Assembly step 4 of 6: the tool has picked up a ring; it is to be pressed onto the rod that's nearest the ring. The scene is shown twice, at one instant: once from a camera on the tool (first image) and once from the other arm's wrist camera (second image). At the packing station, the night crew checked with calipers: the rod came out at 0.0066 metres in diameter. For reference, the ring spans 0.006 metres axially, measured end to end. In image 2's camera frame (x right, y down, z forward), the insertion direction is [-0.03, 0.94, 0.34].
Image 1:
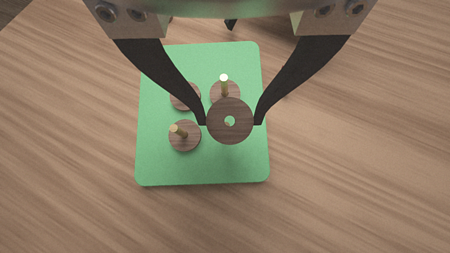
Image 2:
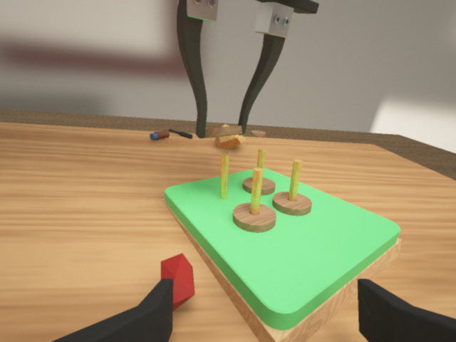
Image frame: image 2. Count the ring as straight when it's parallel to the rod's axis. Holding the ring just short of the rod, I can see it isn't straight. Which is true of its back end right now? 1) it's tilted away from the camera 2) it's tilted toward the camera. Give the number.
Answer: 1

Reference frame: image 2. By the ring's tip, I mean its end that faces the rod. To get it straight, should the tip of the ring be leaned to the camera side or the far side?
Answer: Lean it 12° to the far side.

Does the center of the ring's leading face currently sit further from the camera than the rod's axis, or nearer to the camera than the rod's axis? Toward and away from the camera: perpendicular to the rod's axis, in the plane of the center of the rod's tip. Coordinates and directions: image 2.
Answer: nearer

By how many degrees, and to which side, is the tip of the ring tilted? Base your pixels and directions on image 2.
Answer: 8° to the right

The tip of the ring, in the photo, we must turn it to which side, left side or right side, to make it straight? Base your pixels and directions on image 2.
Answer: left
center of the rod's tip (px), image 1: (225, 125)
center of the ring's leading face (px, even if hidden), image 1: (229, 120)
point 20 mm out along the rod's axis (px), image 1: (225, 119)
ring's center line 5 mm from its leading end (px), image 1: (229, 121)
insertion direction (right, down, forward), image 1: [0.03, 0.21, 0.98]
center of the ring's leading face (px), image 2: (222, 136)
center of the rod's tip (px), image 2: (225, 154)
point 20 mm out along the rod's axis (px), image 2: (225, 130)
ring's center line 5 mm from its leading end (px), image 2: (221, 129)
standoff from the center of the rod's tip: 15.5 mm
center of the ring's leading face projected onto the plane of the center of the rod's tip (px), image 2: (221, 155)
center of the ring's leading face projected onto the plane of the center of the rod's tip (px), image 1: (229, 125)

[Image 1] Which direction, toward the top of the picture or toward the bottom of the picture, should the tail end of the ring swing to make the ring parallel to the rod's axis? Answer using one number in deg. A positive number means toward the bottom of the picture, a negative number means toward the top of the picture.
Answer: -15

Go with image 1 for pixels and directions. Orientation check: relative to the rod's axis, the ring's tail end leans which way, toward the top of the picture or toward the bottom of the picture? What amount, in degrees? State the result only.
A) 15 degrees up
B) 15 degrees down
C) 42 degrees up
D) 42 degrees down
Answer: B
